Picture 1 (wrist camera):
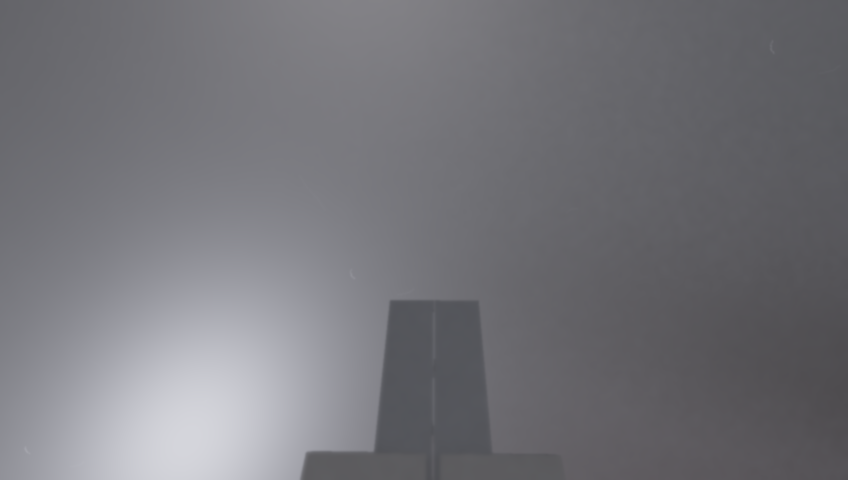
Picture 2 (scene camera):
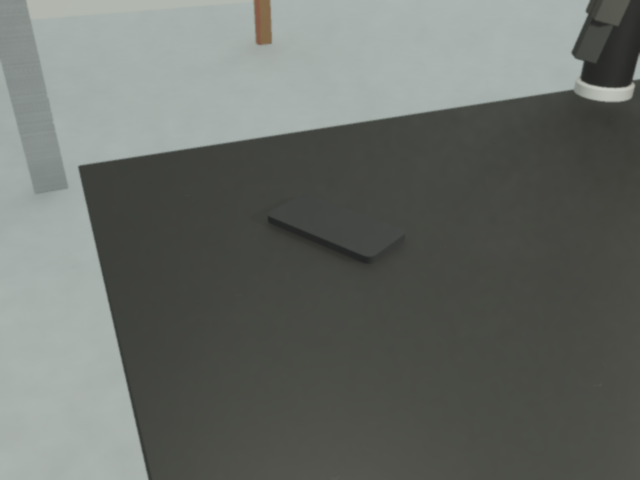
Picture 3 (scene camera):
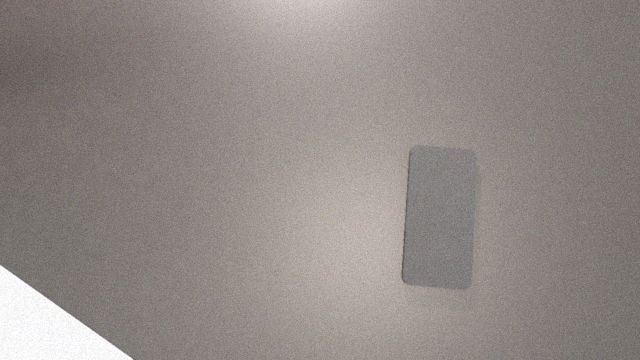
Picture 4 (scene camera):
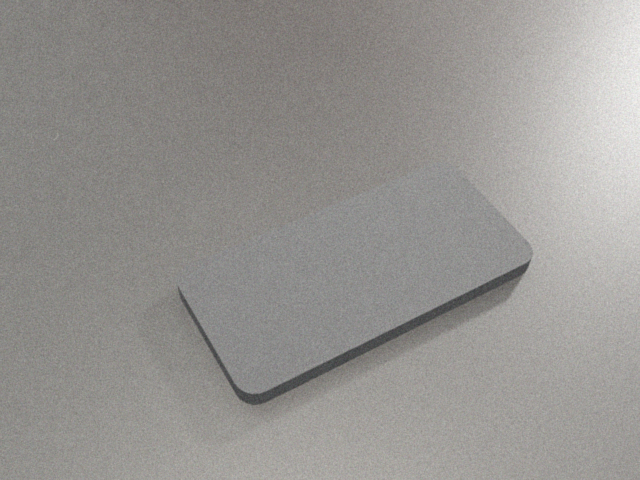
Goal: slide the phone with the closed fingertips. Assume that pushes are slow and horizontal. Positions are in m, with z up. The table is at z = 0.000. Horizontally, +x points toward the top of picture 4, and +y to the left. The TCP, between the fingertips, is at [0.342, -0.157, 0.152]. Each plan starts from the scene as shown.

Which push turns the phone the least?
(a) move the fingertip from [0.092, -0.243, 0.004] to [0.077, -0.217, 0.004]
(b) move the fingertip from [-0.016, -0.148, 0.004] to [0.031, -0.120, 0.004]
(a)
